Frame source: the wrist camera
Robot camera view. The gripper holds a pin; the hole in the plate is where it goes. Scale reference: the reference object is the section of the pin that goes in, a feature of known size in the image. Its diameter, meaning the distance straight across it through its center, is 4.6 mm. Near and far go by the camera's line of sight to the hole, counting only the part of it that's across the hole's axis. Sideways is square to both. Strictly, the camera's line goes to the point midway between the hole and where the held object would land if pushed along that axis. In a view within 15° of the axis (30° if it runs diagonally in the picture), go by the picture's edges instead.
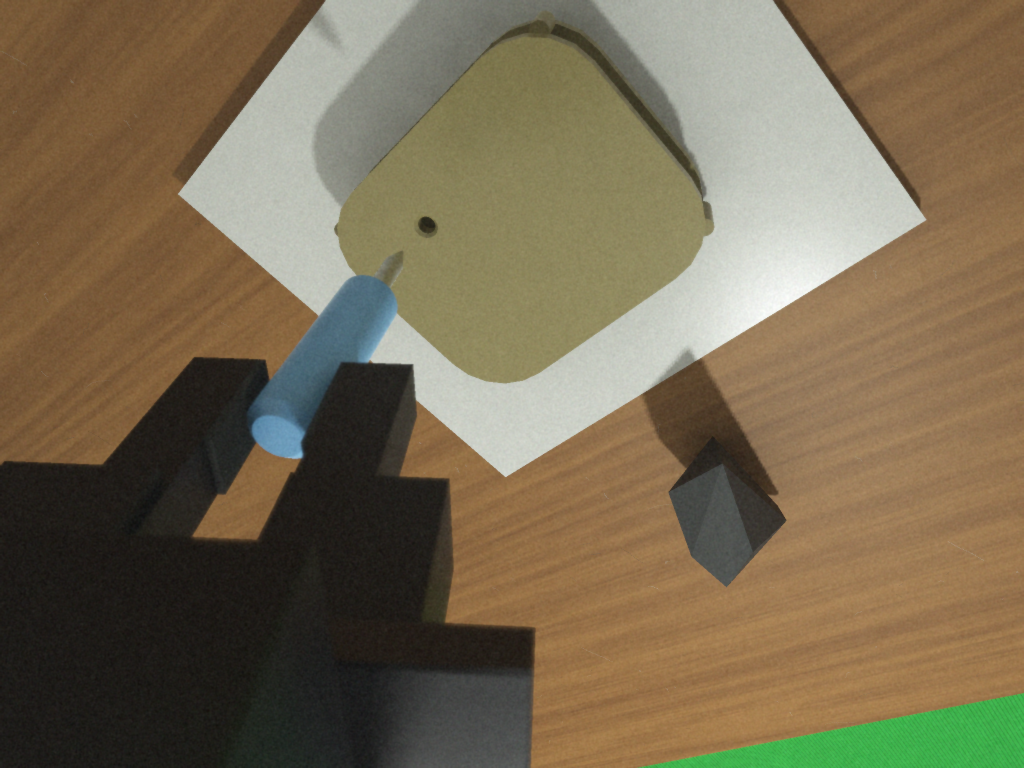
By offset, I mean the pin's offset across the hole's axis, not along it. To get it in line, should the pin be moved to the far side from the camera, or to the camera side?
To the far side from the camera, 3.7 mm.

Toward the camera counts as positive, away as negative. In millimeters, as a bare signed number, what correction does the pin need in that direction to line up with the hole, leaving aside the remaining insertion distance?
-3.7
